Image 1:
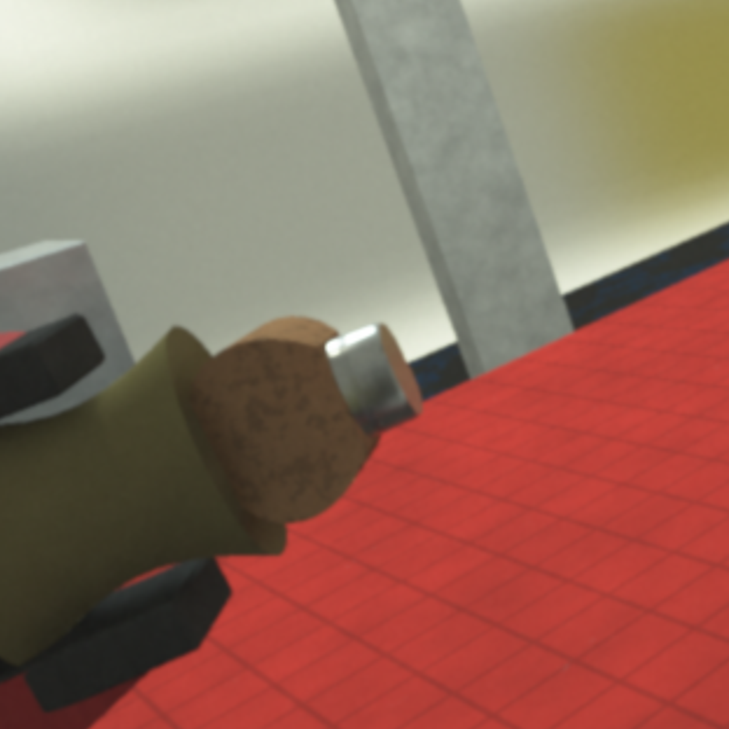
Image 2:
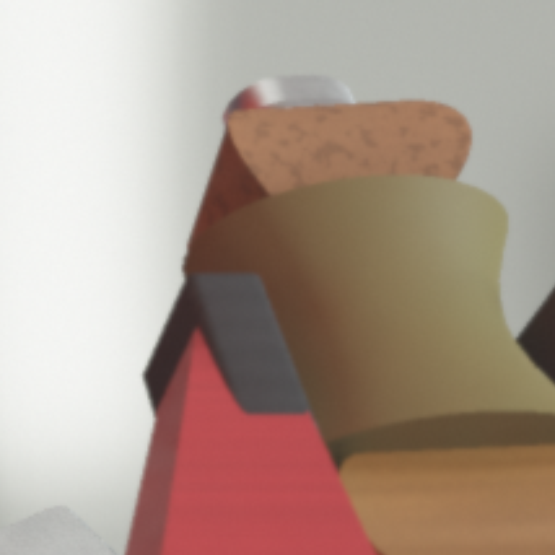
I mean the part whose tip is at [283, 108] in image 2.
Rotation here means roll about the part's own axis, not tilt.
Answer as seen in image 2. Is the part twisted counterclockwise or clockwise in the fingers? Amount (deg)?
4.7 deg counterclockwise
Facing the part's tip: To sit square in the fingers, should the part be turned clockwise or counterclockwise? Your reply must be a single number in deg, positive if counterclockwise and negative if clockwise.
4.7
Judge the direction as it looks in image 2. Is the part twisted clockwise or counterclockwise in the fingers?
Counterclockwise
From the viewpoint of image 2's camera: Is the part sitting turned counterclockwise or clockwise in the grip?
Counterclockwise
